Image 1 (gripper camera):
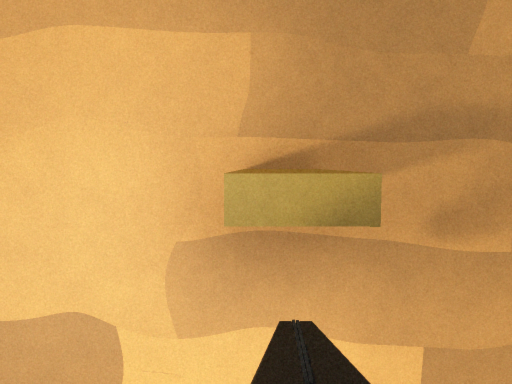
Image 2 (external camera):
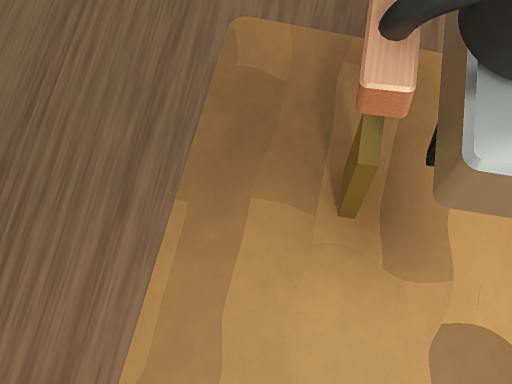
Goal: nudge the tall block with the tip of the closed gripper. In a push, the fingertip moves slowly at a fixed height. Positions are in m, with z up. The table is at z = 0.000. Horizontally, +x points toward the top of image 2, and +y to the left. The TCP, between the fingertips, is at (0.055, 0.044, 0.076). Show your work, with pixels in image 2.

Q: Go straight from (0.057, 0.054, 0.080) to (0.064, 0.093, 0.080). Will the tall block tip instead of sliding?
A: Center of mass: (359, 168)
Path: (421, 155) to (357, 145)
The push is 0.080 m up, and the edge of the base is 0.006 m past the center of mass.
Tipping takes table friction over about 0.1, and most tables have more.
Answer: Yes.
